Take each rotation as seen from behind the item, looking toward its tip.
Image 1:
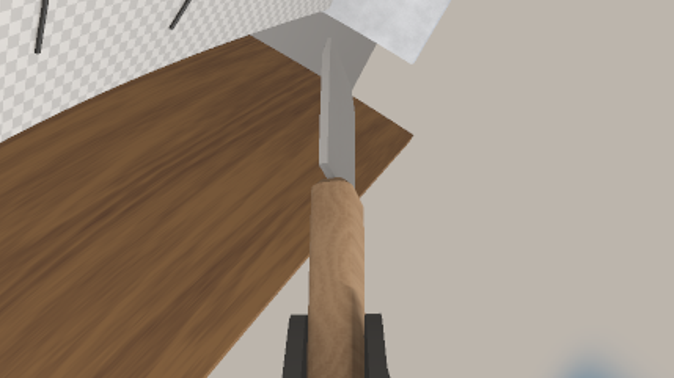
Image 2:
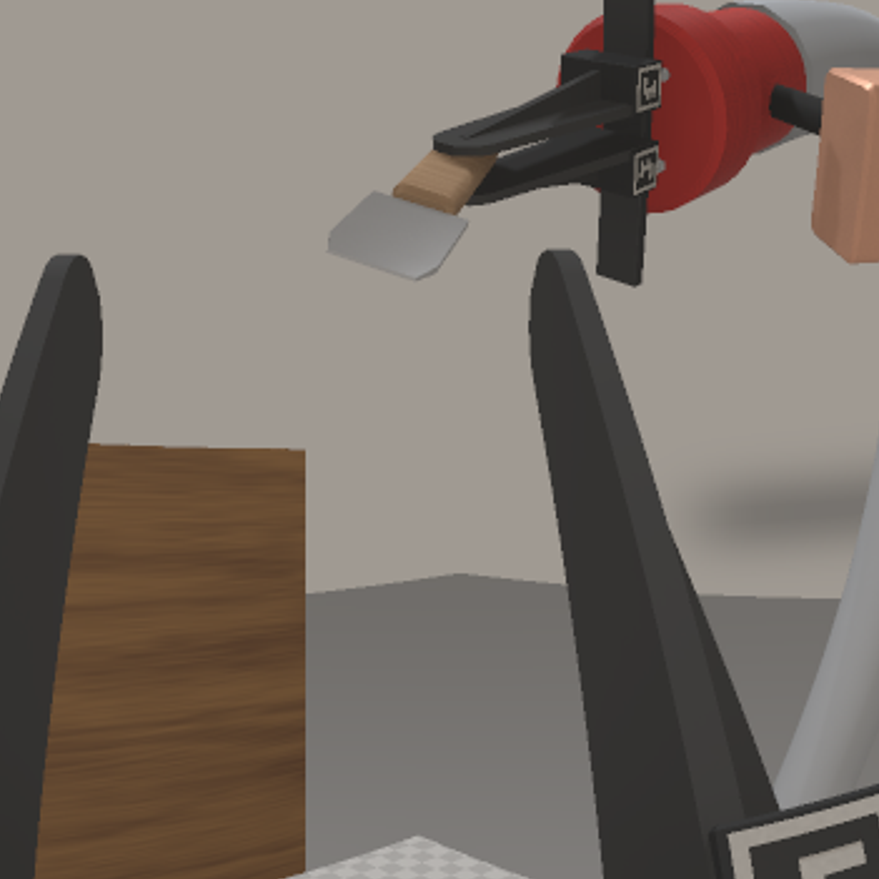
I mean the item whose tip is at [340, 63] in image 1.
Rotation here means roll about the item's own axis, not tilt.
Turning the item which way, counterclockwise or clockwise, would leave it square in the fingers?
clockwise

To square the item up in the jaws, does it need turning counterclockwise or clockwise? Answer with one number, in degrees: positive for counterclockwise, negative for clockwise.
-14
